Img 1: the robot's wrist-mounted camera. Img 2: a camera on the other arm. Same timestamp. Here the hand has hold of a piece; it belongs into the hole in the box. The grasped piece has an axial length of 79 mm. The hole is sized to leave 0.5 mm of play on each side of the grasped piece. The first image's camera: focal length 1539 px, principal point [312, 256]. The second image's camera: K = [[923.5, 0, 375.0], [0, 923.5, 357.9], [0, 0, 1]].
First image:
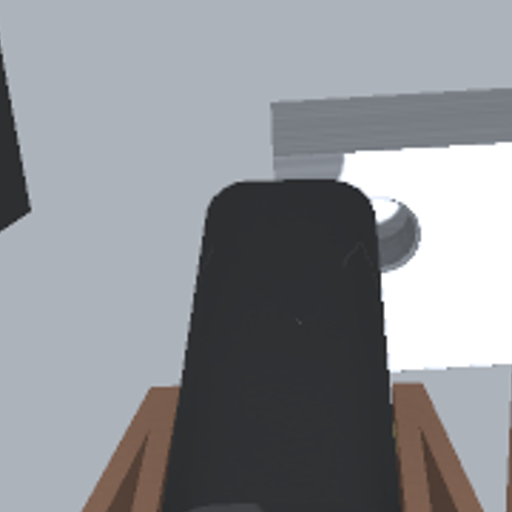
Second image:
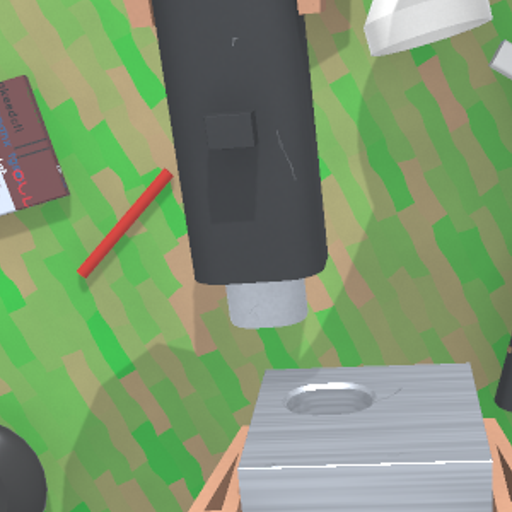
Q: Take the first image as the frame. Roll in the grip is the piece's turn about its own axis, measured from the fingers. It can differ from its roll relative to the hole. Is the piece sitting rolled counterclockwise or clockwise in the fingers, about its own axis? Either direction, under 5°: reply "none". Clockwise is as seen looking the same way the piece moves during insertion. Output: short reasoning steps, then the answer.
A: Across its tip, its midline runs from [244, 218] to [340, 216]
Square in the fingers, that would run from [244, 218] to [340, 216]
So it's rolled about 0°
=> none
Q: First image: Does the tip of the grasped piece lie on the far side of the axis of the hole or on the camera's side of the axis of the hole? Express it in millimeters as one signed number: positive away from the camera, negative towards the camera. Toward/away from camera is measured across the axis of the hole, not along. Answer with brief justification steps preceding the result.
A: The first image: tip at [292, 217], hole at [365, 236]
The second image: tip at [269, 318], hole at [329, 398]
Let g be the gap along the axis, d the offset away from the first image's camera, and s the offset to the right in the first image
s ≈ -9.9 mm
In the first image it looks -4.1 mm out along the axis: 0.46 g + 0.89 d + 0.04 s = -4.1
In the second image it looks 14.8 mm out along the axis: 0.9 g - 0.43 d - 0.01 s = 14.8
Solving: g = 11.5 mm, d = -10.1 mm
=> -10.1
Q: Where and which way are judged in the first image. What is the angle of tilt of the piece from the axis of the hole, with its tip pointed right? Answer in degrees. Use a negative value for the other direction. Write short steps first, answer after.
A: Tip at [292, 217]
50 mm back along its center line: [286, 416]
If it were straight, that would be at [305, 423]
The difference has a component of 17.8 px left
At about 9.37 px/mm, that's 17.8 / 9.37 = 1.9 mm
Its back end leans asin(1.9 / 50) = 2° that way, so its tip points right
=> 2
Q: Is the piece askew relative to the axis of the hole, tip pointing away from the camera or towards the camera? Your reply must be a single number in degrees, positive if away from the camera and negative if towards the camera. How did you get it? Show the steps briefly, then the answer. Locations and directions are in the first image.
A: Tip at [292, 217]
50 mm back along its center line: [286, 416]
If it were straight, that would be at [305, 423]
The difference has a component of 9.4 px towards the camera
At about 7.84 px/mm, that's 9.4 / 7.84 = 1.2 mm
Its back end leans asin(1.2 / 50) = 1° that way, so its tip points away from the camera
=> 1
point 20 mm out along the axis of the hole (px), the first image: [375, 304]
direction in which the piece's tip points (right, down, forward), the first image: [0.00, -0.45, 0.89]
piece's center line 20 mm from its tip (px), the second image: [255, 207]
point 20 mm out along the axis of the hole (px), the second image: [322, 288]
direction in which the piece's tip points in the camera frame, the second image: [0.08, 0.93, 0.37]
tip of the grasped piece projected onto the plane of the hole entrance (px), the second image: [274, 377]
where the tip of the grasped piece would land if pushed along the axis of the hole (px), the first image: [290, 181]
